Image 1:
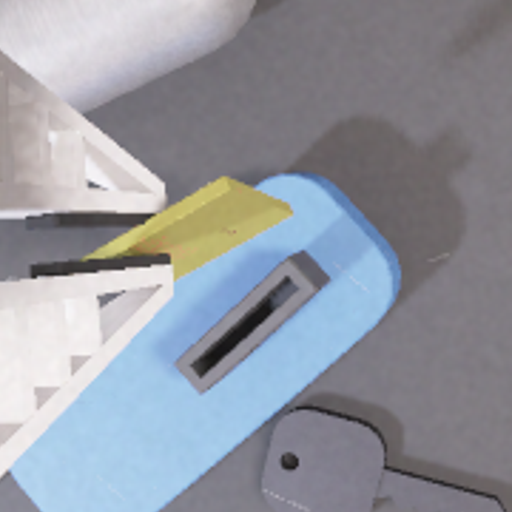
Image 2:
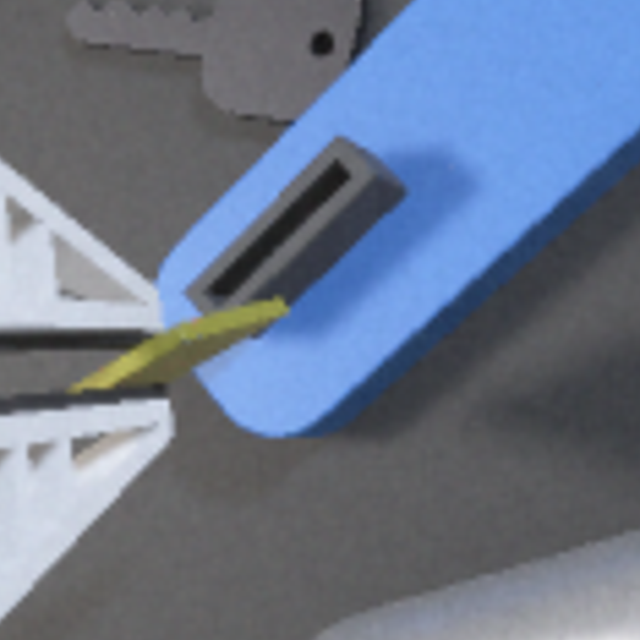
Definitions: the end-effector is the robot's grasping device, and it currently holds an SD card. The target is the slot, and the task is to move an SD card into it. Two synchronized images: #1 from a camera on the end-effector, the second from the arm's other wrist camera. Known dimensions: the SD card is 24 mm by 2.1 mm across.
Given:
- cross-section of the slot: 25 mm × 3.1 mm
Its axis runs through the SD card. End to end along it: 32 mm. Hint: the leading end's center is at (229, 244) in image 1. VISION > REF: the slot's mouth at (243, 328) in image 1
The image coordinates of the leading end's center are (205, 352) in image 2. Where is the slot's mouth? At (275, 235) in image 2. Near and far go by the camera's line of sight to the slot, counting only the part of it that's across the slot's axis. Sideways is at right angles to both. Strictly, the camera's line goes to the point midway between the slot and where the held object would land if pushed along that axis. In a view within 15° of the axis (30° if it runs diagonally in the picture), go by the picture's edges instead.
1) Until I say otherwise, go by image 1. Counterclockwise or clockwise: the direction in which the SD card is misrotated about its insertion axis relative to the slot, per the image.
clockwise
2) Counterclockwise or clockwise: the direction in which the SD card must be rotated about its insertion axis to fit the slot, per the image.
counterclockwise
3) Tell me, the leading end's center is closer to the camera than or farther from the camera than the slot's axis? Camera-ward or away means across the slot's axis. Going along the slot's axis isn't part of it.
closer
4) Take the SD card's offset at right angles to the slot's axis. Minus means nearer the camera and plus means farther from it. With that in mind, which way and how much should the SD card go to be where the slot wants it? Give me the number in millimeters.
+9 mm
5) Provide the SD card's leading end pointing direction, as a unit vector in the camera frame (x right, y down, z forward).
[0.47, 0.07, 0.88]
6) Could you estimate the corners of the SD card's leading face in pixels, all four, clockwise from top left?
(165, 272), (289, 203), (295, 214), (170, 284)
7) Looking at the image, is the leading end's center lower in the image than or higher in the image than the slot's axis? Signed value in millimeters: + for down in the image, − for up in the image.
-14
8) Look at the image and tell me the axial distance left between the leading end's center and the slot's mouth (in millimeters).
16 mm
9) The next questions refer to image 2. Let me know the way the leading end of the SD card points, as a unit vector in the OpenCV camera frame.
[0.48, -0.14, 0.86]
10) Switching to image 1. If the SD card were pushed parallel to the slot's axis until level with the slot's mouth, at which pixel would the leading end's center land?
(253, 235)
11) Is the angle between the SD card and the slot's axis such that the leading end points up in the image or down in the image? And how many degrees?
down, 10°
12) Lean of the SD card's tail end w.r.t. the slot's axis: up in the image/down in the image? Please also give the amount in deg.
up, 10°
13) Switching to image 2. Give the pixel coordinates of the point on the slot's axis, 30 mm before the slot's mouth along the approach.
(175, 201)
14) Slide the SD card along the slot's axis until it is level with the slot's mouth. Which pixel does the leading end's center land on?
(256, 359)
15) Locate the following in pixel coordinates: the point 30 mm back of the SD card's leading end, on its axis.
(98, 384)
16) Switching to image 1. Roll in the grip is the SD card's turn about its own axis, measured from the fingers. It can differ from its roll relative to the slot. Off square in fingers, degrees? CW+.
-23°
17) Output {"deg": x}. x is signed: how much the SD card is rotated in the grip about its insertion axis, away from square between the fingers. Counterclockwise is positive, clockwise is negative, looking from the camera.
{"deg": 23}
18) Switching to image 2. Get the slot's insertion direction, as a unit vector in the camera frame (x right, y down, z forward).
[0.53, 0.04, 0.85]
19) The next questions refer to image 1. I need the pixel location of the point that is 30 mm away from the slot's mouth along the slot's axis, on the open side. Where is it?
(191, 361)
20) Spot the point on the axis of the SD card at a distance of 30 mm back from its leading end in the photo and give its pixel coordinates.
(157, 227)
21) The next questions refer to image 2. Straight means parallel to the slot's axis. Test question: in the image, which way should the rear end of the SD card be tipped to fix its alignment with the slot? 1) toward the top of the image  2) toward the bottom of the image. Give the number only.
1
